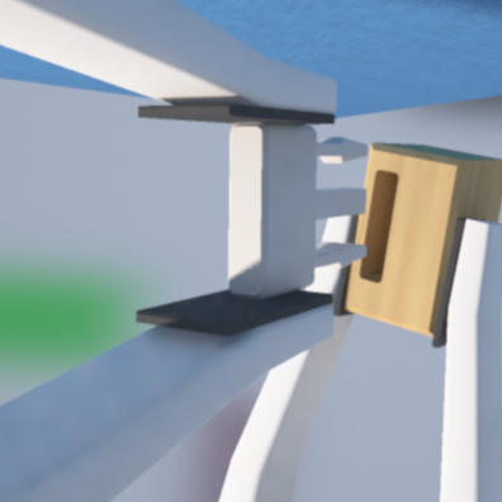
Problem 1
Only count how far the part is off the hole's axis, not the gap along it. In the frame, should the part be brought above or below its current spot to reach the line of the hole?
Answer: Below
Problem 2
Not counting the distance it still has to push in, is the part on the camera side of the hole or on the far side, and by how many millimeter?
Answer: On the camera side, 8.6 mm.
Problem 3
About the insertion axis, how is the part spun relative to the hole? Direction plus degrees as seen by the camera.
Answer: CCW 9.4°
